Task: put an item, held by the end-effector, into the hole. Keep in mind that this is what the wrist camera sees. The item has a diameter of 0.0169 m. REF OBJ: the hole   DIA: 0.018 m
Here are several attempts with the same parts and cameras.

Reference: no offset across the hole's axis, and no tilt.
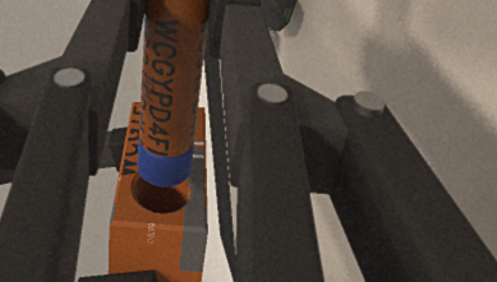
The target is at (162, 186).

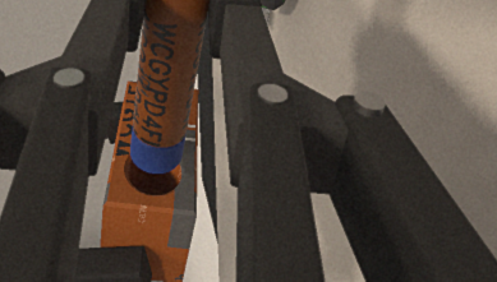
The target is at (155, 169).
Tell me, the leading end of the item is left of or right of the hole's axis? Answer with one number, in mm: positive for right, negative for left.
0
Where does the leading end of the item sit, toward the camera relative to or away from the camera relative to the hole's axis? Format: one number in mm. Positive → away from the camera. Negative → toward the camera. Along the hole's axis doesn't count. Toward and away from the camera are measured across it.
0
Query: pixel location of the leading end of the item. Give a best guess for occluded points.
(156, 153)
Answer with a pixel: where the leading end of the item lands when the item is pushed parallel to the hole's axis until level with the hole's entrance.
(153, 169)

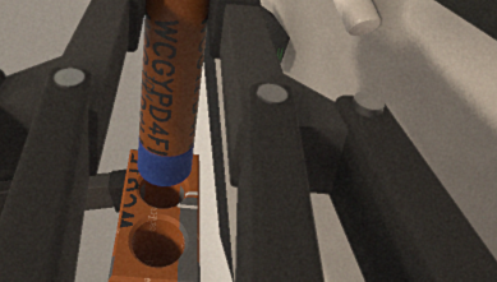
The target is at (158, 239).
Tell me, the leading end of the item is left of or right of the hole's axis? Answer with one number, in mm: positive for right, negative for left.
0
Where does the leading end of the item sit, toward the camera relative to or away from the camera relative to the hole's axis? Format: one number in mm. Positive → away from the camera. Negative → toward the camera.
0
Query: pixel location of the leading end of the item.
(164, 167)
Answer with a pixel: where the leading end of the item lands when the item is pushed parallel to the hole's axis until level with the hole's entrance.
(158, 239)

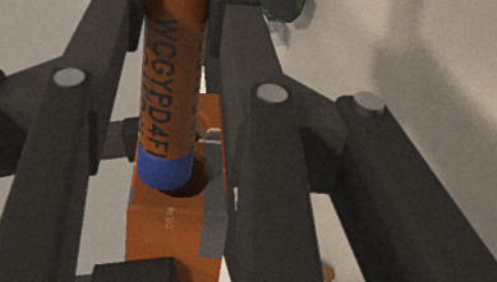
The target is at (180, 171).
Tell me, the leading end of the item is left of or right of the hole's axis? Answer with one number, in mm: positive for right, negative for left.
-5
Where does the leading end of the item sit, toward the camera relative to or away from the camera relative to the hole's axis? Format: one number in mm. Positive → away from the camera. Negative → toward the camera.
-1
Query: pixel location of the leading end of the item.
(163, 171)
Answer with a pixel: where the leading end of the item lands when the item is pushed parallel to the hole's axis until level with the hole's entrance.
(163, 172)

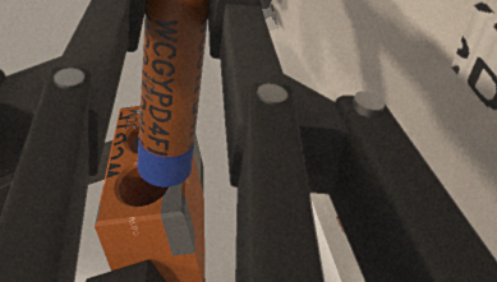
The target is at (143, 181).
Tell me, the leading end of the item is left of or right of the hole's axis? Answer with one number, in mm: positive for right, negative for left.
8
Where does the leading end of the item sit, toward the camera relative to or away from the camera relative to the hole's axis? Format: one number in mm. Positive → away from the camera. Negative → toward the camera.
-10
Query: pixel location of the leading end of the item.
(164, 167)
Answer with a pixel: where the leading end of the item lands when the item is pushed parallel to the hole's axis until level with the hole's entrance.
(172, 196)

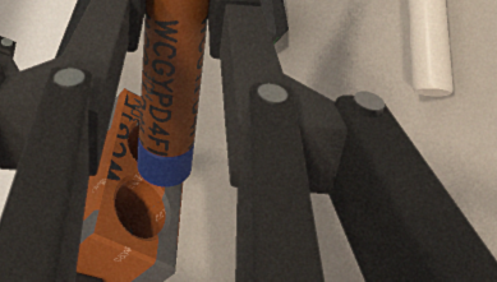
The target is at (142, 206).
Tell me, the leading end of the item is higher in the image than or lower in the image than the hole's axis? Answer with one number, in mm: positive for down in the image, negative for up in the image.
-4
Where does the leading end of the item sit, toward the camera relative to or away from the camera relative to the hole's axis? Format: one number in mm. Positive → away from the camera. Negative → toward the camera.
6
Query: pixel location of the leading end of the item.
(164, 167)
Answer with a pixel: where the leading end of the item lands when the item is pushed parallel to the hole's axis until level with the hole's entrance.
(146, 184)
